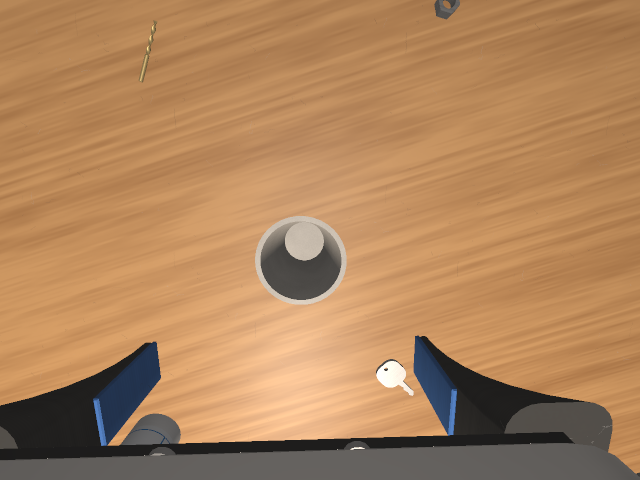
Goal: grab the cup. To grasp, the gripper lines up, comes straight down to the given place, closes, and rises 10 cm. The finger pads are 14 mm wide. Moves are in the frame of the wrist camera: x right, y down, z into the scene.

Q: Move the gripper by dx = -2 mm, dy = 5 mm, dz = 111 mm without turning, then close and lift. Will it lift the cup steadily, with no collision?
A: No.

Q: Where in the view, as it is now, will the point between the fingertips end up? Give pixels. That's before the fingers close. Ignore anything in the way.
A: [301, 302]

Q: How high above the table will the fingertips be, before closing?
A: 61 mm

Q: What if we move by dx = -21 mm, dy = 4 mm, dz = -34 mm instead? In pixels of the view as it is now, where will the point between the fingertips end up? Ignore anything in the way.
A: [183, 433]

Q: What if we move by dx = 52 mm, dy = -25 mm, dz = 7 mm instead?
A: [426, 284]

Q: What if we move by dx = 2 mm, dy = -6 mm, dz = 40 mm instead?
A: [300, 311]

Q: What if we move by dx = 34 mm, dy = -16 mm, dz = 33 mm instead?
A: [367, 294]

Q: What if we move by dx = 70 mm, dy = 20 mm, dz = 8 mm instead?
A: [470, 399]

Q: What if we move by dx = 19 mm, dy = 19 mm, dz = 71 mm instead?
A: [332, 339]

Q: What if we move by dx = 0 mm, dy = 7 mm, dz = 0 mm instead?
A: [287, 374]
